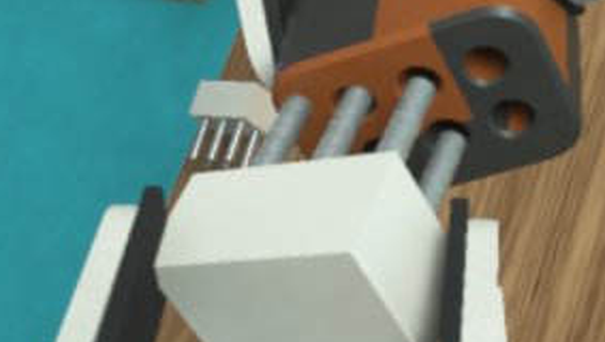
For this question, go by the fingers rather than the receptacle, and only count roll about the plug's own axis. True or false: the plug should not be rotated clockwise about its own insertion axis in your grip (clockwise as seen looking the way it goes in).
False
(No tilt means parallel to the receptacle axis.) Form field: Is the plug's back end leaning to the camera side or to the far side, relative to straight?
The back end leans 8° to the far side.
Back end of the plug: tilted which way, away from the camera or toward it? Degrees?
Away from the camera, 8°
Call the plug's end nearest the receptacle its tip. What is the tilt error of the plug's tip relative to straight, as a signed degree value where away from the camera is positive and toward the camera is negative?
-8°
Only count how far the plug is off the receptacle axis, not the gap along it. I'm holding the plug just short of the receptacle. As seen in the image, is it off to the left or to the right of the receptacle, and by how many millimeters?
To the left, 6.3 mm
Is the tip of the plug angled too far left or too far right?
Too far right
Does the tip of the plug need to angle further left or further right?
Further left
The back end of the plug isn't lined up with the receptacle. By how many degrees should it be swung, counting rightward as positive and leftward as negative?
+13°
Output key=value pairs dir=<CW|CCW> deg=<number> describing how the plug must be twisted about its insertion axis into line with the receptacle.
dir=CW deg=2
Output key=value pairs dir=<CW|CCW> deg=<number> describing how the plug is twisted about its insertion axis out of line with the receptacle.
dir=CCW deg=2
